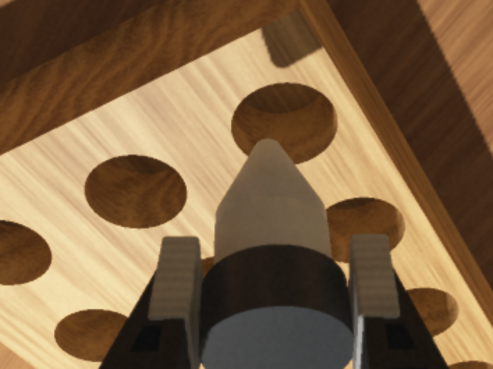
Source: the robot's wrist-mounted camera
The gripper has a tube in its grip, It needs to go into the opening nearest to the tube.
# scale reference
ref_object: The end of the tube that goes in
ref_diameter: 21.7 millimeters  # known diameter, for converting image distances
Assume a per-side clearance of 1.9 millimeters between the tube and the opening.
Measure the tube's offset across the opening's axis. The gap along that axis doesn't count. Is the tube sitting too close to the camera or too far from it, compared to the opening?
Too close
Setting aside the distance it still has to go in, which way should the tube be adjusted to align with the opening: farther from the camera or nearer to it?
Farther
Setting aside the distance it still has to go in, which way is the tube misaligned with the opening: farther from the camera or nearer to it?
Nearer
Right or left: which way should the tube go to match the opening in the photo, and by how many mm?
Right, 4.3 mm
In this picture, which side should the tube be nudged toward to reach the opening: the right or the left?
It should be nudged toward the right.
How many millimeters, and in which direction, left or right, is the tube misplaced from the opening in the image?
4.3 mm, left
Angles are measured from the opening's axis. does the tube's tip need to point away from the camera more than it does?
yes
